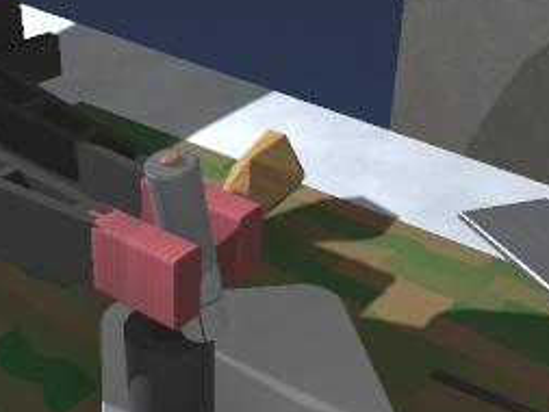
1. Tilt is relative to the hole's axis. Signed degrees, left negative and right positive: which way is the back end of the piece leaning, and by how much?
-8.0°
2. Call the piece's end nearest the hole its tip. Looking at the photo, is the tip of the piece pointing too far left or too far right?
It's pointing too far right.
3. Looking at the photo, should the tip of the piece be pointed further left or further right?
It should be pointed further left.
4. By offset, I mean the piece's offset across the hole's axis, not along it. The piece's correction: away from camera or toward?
Away from the camera.
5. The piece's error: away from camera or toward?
Toward the camera.
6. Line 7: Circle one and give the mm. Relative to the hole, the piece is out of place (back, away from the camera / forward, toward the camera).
Forward, toward the camera, 5 mm
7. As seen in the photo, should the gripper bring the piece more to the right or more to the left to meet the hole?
It should bring it more to the left.
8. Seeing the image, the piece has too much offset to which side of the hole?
The right
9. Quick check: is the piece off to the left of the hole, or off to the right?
It's off to the right.
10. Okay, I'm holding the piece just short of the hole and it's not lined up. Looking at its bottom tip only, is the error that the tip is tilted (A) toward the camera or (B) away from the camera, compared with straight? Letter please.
B
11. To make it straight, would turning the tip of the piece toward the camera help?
Yes
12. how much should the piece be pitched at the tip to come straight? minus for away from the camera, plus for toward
+8.0°
